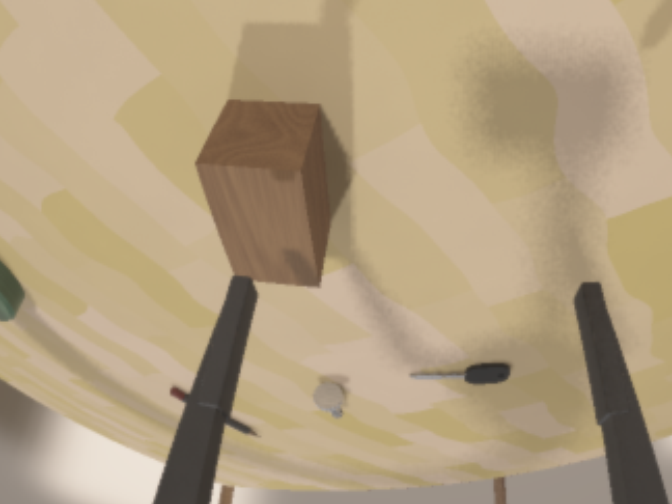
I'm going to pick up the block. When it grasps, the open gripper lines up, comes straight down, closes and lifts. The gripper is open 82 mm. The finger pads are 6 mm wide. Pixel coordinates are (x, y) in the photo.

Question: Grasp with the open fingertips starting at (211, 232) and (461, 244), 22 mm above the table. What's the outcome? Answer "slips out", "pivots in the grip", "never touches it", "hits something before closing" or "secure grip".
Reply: secure grip
